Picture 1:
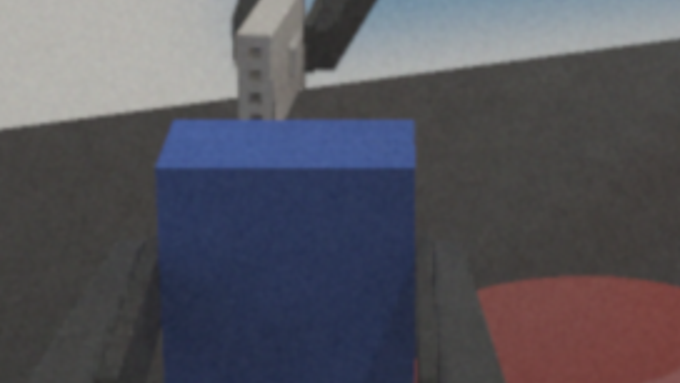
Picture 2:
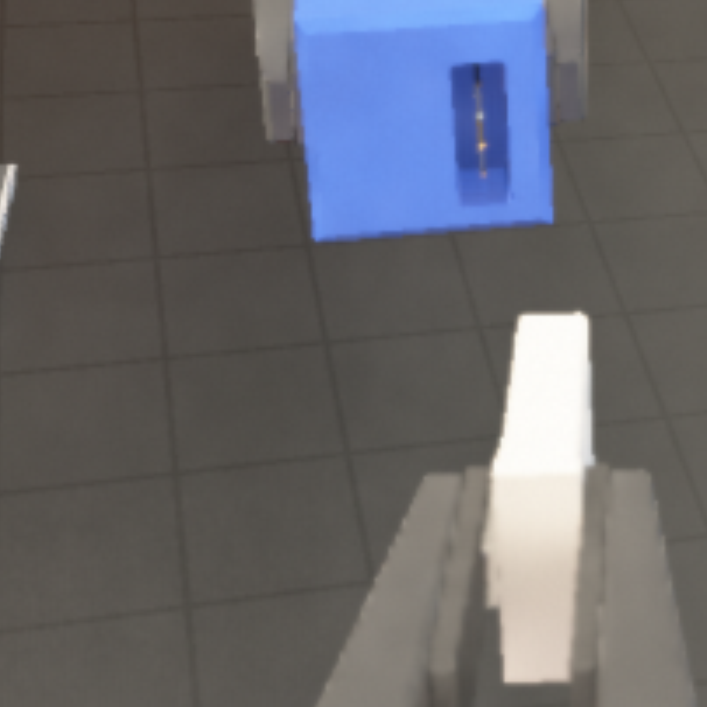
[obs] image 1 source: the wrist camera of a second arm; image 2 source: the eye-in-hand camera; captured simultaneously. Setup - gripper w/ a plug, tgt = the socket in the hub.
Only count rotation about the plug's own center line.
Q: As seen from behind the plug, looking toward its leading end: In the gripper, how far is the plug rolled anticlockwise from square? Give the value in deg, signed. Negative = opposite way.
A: 0
